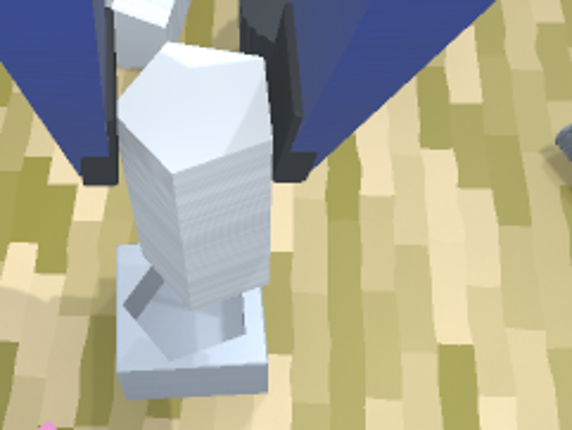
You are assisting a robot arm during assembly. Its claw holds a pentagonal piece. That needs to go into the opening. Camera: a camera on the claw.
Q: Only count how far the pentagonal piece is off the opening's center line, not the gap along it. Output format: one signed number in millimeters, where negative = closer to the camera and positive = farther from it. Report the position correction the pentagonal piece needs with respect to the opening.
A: 5.1

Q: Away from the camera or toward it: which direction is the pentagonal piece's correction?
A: Away from the camera.

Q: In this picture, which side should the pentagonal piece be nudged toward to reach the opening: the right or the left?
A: It should be nudged toward the left.

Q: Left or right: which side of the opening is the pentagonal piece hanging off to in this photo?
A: right

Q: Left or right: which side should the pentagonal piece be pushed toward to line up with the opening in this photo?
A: left
